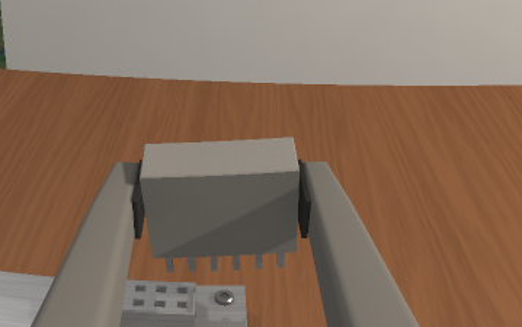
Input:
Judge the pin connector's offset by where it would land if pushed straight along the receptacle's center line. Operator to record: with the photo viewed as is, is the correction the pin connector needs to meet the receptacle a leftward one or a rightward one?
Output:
Leftward
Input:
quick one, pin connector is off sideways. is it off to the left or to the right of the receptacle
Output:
to the right
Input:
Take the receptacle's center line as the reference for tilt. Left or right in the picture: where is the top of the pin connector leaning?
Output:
Left
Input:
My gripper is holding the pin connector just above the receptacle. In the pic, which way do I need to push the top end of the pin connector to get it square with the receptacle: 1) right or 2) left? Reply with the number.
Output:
1
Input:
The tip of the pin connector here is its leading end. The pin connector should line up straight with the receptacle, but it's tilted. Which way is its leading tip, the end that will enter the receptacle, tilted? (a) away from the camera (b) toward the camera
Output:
a
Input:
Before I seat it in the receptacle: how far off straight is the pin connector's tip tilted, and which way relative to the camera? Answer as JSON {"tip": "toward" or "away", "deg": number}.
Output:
{"tip": "away", "deg": 6.6}
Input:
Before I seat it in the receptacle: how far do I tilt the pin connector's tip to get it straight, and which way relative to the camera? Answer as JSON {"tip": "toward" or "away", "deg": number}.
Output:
{"tip": "toward", "deg": 6.6}
